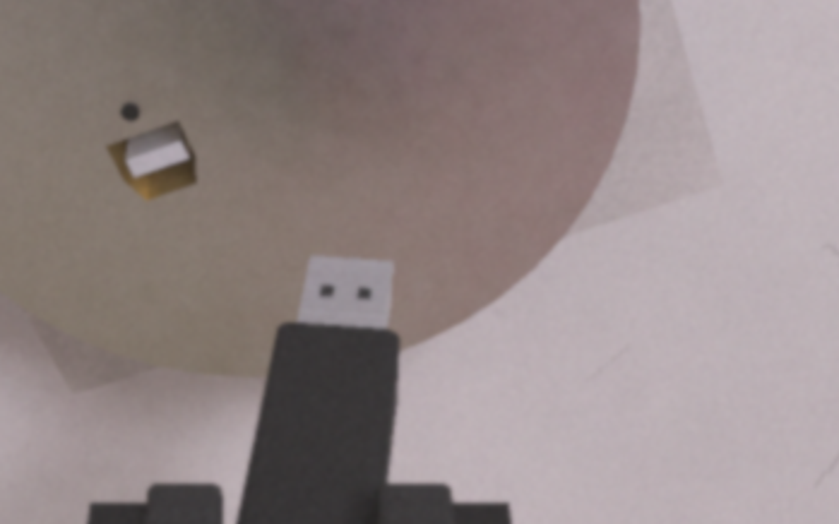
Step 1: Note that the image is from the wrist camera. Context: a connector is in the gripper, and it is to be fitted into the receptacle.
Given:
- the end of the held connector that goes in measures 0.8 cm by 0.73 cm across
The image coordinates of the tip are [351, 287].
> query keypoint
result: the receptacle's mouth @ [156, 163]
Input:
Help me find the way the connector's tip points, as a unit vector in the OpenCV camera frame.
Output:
[0.12, -0.66, 0.75]
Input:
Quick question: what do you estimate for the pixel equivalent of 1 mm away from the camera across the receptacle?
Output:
8.3
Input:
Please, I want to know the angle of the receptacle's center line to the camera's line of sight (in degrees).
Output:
30°
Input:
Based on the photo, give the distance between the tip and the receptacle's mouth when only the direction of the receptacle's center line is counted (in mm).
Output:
19.8 mm
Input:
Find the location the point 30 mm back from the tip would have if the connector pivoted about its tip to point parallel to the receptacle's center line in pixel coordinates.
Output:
[359, 486]
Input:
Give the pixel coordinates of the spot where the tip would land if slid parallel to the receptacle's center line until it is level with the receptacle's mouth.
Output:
[346, 182]
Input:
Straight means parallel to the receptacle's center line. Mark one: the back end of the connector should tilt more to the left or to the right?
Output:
right
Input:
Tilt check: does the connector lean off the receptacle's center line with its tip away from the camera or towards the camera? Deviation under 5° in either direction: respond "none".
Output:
none
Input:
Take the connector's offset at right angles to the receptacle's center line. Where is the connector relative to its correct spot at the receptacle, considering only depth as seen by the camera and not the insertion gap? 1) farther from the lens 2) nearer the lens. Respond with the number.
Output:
1
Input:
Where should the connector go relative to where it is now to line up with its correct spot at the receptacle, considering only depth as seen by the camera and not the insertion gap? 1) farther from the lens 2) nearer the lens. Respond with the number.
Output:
2
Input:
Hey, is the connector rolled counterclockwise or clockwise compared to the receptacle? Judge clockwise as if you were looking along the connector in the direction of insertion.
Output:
clockwise
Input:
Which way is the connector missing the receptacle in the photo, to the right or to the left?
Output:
It's missing it to the right.
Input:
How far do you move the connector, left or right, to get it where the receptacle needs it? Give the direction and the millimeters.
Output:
20.2 mm left
